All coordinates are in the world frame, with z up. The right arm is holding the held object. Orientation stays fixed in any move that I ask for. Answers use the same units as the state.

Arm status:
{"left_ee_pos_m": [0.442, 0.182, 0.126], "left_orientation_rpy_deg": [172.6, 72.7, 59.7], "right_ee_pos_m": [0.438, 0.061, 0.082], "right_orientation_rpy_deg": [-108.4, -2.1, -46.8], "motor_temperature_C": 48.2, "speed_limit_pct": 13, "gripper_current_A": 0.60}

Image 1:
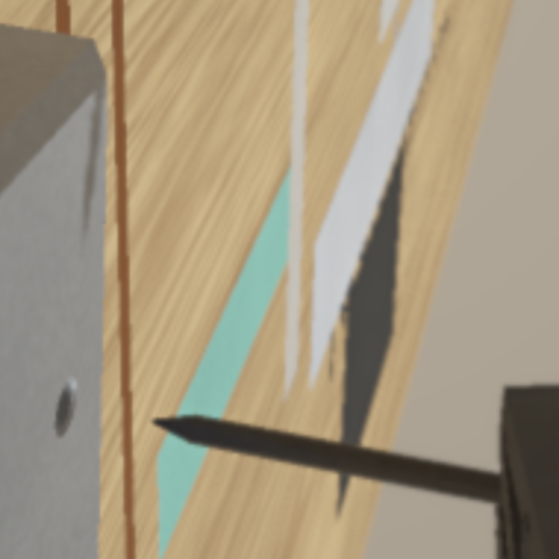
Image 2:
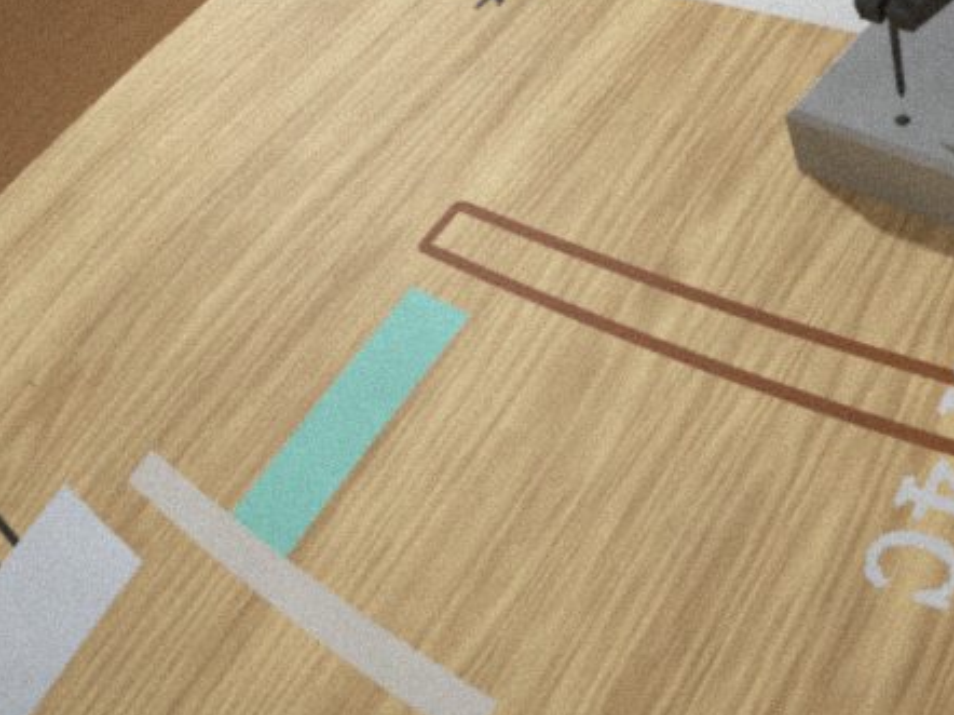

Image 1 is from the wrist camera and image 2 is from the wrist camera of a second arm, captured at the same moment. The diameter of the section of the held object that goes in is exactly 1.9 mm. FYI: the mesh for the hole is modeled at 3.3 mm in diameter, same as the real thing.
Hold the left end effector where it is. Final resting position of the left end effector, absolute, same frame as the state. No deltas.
[0.442, 0.182, 0.126]
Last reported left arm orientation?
[172.6, 72.7, 59.7]
